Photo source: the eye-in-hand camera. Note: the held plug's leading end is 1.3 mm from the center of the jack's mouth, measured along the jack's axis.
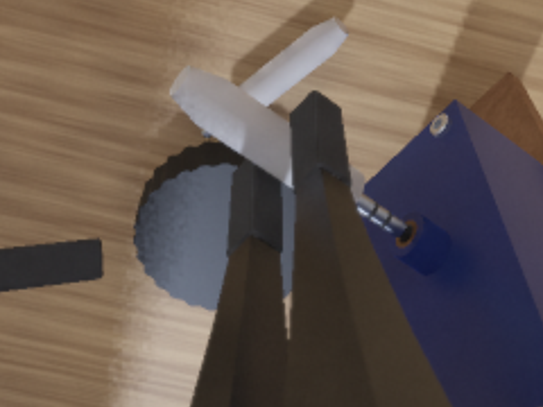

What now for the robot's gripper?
It's lined up and straight, so slide it straight in.
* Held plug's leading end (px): (401, 230)
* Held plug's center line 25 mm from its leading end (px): (303, 164)
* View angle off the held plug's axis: 58°
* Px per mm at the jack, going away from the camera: 2.8
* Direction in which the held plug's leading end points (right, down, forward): [0.78, 0.58, 0.26]
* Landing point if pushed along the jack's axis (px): (406, 233)
